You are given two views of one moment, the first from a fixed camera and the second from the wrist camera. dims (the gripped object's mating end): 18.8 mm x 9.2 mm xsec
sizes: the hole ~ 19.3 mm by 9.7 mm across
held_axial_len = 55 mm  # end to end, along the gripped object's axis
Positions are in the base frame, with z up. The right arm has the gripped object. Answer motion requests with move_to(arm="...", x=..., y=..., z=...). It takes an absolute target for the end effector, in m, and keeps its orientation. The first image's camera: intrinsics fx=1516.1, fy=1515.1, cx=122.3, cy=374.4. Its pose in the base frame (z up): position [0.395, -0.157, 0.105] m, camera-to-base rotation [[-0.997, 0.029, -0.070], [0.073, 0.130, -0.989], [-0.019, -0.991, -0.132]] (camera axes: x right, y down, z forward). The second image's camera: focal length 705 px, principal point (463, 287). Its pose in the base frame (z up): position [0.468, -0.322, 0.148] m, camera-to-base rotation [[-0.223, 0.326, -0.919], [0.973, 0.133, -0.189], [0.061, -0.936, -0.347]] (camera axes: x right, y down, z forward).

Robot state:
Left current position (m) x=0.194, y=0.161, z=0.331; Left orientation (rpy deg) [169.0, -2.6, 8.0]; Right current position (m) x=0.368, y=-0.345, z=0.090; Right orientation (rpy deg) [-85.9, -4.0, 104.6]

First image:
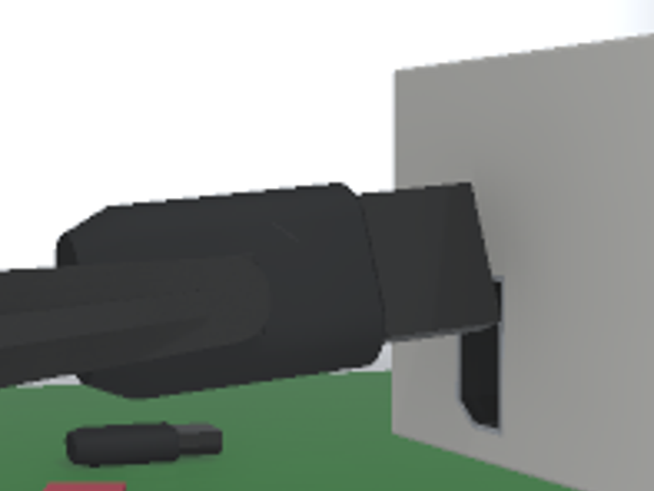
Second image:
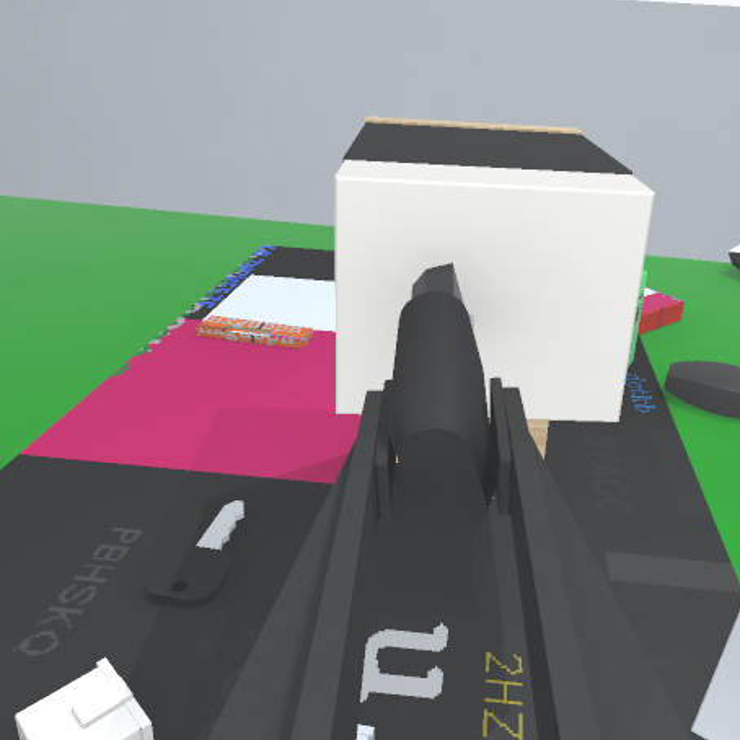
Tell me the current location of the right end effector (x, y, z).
x=0.368, y=-0.345, z=0.090

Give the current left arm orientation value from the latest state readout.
[169.0, -2.6, 8.0]

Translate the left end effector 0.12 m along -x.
move_to(arm="left", x=0.074, y=0.161, z=0.331)

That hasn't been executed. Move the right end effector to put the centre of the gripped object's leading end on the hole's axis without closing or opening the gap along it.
move_to(arm="right", x=0.368, y=-0.344, z=0.078)
